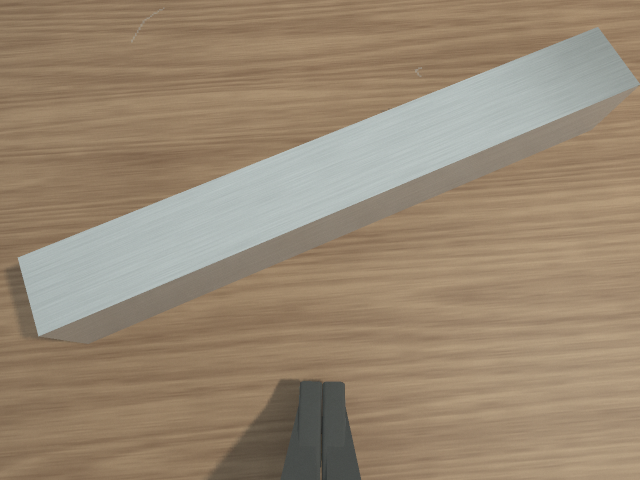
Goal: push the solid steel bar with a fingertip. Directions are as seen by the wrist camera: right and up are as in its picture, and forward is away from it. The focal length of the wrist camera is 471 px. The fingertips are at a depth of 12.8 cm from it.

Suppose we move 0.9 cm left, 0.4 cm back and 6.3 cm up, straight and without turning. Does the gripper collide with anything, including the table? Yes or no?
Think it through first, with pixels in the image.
Path of the gripper's tip: (322, 392) to (288, 157)
Height above the table: 0.5 cm to 2.7 cm
After 3.9 cm, a finger hits the solid steel bar at (281, 237).
Answer: Yes
